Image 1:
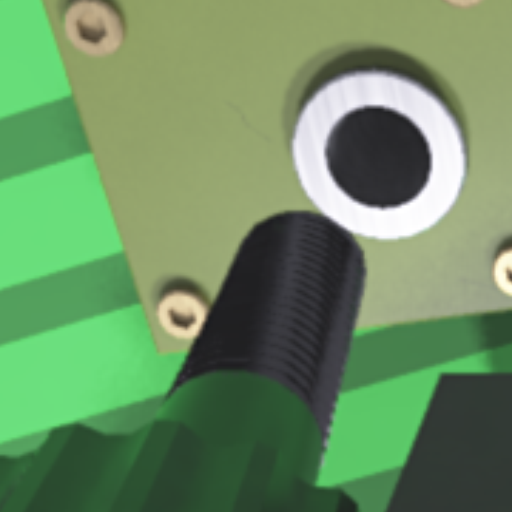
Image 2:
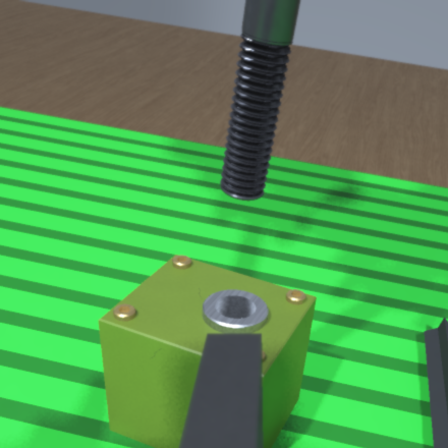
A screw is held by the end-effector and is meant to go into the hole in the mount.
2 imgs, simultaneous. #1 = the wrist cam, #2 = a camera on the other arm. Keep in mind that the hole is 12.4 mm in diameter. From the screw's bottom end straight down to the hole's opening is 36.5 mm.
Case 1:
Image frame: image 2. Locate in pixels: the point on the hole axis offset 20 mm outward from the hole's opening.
(239, 247)
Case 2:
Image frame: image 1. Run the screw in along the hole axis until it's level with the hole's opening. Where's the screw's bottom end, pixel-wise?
(372, 158)
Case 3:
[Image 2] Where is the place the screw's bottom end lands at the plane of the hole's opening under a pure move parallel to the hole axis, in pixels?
(233, 306)
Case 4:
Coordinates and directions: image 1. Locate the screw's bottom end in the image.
(303, 268)
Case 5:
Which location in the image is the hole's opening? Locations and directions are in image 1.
(378, 158)
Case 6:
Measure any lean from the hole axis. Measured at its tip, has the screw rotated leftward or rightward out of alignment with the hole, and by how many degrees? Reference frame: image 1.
Leftward, 5°
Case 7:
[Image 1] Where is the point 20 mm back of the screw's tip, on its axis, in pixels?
(273, 352)
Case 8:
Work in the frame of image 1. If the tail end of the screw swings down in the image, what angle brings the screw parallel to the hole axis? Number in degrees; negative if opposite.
0
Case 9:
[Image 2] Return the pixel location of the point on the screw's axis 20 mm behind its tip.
(254, 113)
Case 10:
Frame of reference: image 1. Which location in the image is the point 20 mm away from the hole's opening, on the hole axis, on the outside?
(345, 212)
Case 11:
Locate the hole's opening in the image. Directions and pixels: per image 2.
(235, 306)
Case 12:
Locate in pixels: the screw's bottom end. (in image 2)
(241, 190)
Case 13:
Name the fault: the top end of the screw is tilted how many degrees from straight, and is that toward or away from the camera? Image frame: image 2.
2 degrees toward the camera
